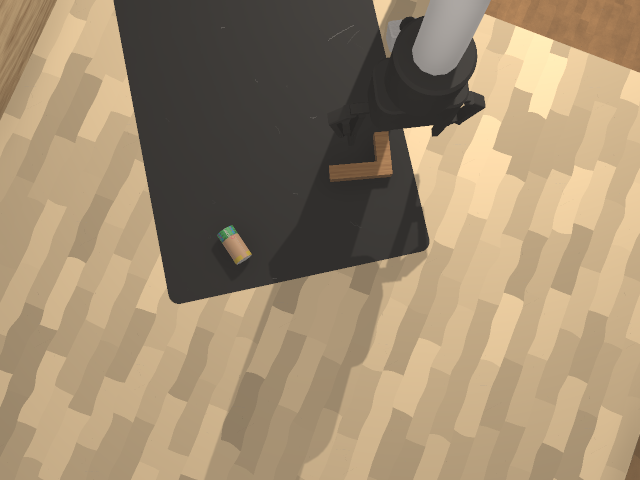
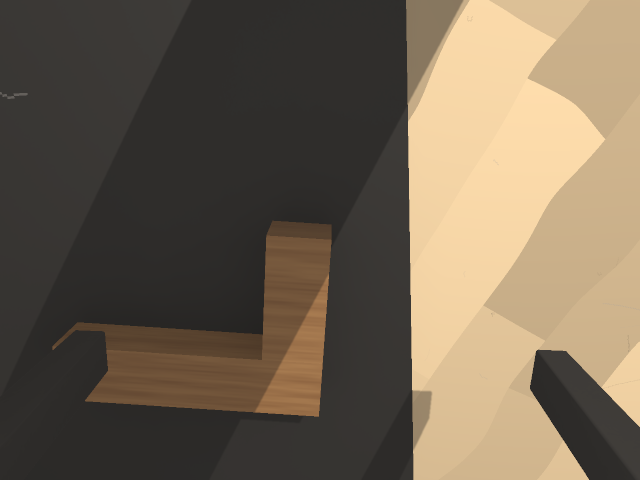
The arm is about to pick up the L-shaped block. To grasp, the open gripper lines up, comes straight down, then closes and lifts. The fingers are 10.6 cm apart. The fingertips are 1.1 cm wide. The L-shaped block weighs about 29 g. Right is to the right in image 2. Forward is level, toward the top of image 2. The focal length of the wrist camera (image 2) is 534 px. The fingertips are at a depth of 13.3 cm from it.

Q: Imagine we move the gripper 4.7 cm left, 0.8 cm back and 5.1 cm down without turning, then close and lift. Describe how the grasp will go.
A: It's held firmly, and lifts cleanly.

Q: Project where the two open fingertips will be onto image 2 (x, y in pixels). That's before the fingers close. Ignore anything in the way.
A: (33, 300) and (338, 313)

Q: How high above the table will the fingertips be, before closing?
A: 0.5 cm

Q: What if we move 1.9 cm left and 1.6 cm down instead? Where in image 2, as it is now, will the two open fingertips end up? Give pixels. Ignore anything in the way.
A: (63, 323) and (443, 339)

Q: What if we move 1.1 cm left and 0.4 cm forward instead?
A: (60, 337) and (489, 356)

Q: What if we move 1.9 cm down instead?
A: (133, 320) and (508, 335)

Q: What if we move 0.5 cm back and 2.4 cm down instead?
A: (141, 326) and (500, 342)

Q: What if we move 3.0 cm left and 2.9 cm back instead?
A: (8, 450) and (406, 467)

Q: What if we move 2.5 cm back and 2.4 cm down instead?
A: (147, 387) and (494, 402)

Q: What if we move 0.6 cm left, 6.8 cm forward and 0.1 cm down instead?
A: (47, 64) and (539, 83)
